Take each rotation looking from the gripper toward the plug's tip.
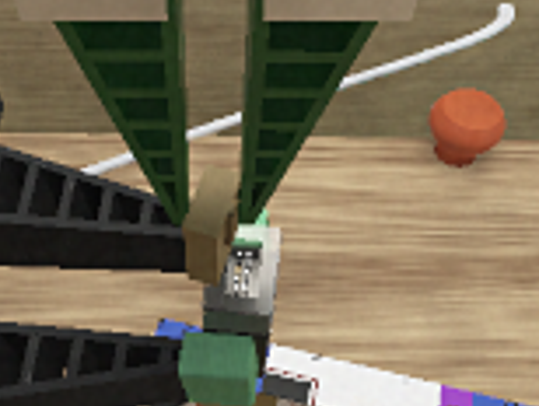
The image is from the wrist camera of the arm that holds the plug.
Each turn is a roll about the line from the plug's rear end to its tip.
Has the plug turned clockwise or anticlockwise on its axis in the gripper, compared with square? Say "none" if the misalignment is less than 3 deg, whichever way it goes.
Clockwise
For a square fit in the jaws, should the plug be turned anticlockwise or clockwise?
Anticlockwise
